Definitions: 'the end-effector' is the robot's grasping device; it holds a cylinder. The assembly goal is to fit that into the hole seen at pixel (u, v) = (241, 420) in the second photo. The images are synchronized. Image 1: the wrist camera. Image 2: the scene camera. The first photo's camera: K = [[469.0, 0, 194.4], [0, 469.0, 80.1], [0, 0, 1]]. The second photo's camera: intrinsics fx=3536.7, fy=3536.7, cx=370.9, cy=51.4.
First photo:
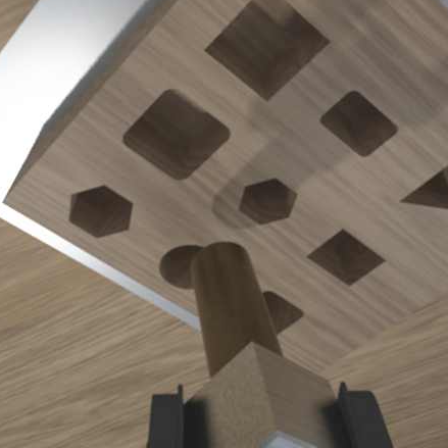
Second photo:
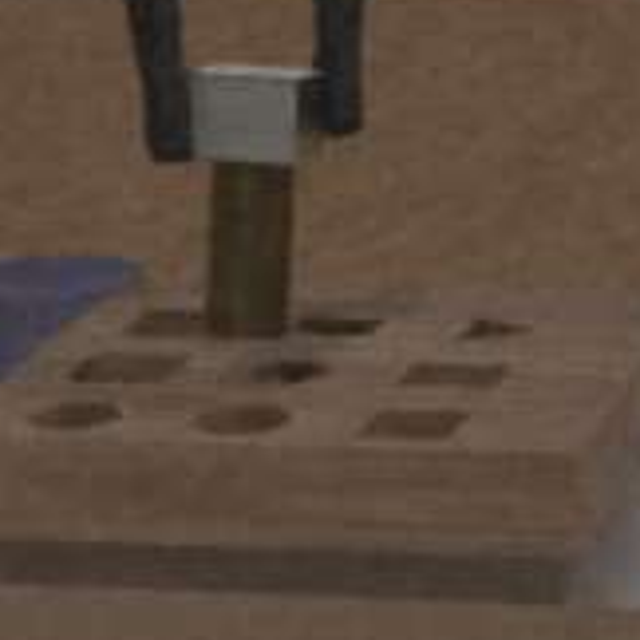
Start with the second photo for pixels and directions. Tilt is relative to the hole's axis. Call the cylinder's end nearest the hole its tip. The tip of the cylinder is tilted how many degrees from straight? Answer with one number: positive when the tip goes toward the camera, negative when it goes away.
+6°
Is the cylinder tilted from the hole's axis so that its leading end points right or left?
left
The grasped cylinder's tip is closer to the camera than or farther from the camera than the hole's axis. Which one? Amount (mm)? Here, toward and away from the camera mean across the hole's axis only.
farther, 16.1 mm
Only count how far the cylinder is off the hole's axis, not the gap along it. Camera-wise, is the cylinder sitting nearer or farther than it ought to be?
farther
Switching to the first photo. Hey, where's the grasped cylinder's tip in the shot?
(220, 265)
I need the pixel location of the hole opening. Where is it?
(190, 267)
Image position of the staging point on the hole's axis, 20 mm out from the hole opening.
(190, 329)
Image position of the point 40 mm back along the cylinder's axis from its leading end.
(262, 428)
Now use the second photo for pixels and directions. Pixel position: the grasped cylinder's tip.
(245, 333)
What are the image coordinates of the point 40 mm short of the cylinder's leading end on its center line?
(255, 121)
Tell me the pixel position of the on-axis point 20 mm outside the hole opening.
(235, 315)
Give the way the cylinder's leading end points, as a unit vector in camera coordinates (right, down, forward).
[-0.05, 1.00, 0.08]
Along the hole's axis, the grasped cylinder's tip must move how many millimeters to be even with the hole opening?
12.1 mm
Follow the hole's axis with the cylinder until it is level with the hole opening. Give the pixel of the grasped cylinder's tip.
(249, 395)
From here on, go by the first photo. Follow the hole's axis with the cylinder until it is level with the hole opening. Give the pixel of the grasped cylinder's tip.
(218, 231)
